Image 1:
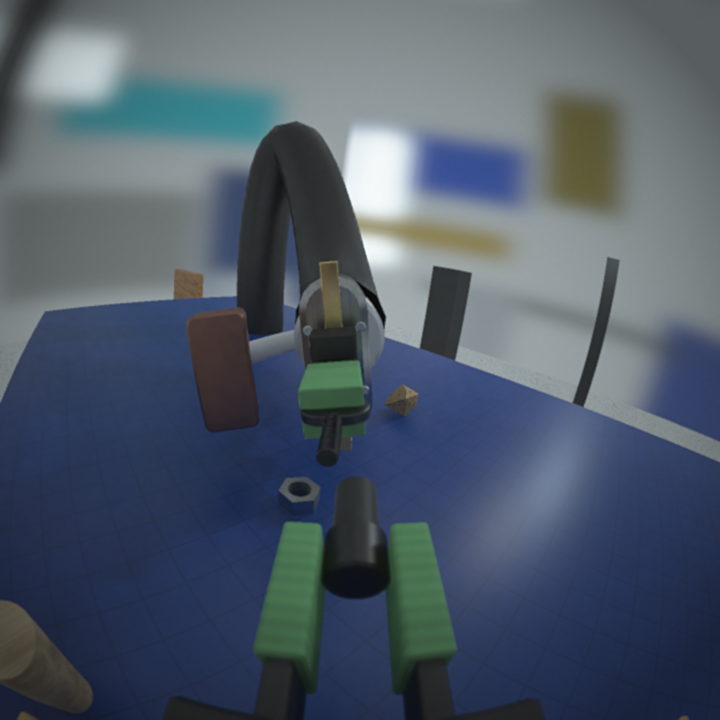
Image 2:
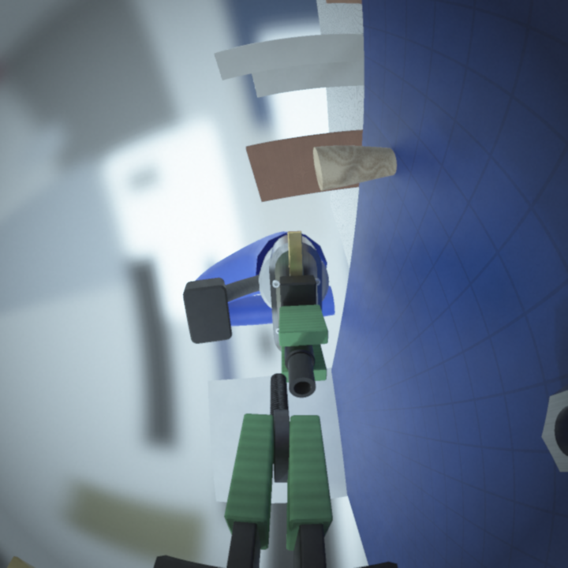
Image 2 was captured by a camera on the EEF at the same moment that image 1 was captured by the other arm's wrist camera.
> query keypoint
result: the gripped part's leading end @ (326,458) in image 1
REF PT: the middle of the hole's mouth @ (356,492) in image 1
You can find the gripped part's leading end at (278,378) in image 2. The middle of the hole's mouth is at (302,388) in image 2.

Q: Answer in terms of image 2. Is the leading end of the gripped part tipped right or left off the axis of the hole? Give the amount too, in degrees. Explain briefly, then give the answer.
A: Leading end at (278,378)
30 mm back along its center line: (280,444)
If it were straight, that would be at (276,444)
The difference has a component of 3.6 px right
At about 3.69 px/mm, that's 3.6 / 3.69 = 1.0 mm
Its back end leans asin(1.0 / 30) = 2° that way, so its leading end points left
=> 2 degrees left
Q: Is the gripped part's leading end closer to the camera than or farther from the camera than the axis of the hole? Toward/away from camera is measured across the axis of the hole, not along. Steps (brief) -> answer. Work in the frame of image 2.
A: Image 2: leading end at (278,378), hole at (302,388)
Image 1: leading end at (326,458), hole at (356,492)
Let g be the gap along the axis, d the offset away from image 2's camera, and s the offset to the right in image 2
s ≈ -8.8 mm
In image 2 it looks -4.2 mm out along the axis: 0.65 g + 0.76 d + 0.05 s = -4.2
In image 1 it looks -7.5 mm across the axis (right is positive): 1.0 d = -7.5
Solving: g = 3.0 mm, d = -7.5 mm
=> closer
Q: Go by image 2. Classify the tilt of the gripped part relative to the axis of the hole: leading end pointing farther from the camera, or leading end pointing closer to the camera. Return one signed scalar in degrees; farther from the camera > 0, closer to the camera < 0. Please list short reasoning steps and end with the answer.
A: If it were straight, the gripped part would be seen about 39° from end-on
It's seen about 39° from end-on
Its back end leans 39 - 39 = 0°
=> 0
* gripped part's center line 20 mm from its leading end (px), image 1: (332,425)
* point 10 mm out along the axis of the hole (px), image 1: (356,470)
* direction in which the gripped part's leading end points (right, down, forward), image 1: [-0.02, 0.24, -0.97]
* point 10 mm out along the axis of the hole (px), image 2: (304,405)
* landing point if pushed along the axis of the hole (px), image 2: (278,374)
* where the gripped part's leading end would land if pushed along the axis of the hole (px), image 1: (326,464)
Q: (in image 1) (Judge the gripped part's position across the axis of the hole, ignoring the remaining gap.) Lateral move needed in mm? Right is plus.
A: 8.1 mm
